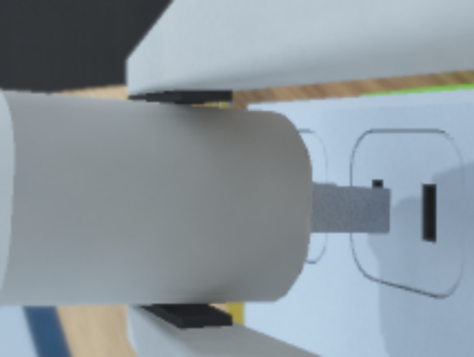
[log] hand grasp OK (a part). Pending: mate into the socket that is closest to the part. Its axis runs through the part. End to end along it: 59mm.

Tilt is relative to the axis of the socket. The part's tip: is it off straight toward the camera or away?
Away, by 6°.

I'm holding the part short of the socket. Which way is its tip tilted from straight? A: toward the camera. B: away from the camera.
B

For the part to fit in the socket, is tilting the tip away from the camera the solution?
No

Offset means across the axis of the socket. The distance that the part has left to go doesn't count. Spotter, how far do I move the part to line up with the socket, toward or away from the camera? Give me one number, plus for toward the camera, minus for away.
+4.4 mm

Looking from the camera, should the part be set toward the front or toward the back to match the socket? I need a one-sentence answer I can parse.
It should be set toward the front.

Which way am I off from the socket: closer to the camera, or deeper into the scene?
Deeper into the scene.

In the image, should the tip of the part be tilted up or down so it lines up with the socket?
up

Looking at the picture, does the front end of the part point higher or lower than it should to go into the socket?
lower
